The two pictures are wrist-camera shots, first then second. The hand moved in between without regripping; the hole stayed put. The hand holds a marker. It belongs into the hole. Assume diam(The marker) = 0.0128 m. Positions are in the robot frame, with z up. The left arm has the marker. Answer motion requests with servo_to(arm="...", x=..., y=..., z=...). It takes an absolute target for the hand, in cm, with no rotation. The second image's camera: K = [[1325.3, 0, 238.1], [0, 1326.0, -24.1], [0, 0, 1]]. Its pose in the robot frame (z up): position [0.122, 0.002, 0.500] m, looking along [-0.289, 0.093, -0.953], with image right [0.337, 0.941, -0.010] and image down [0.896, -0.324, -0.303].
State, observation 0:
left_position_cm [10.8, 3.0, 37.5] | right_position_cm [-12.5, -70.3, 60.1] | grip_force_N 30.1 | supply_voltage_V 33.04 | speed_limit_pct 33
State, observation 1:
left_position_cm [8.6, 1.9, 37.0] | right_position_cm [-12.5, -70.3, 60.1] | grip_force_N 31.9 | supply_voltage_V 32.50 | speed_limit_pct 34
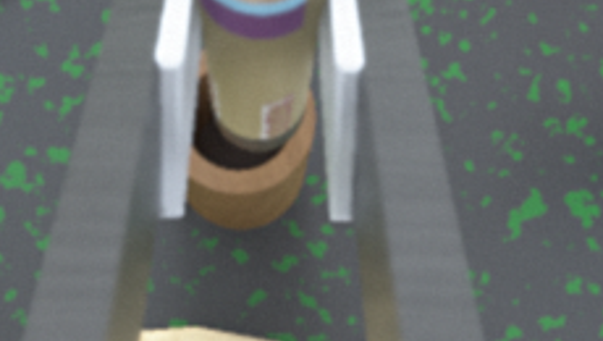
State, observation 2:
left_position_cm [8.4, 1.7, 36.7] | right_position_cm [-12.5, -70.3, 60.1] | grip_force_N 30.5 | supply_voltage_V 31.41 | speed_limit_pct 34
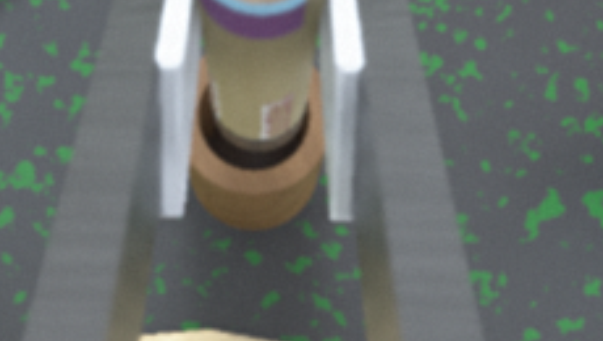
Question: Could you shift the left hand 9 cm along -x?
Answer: servo_to(arm="left", x=-0.6, y=1.7, z=36.7)
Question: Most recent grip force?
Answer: 30.5 N
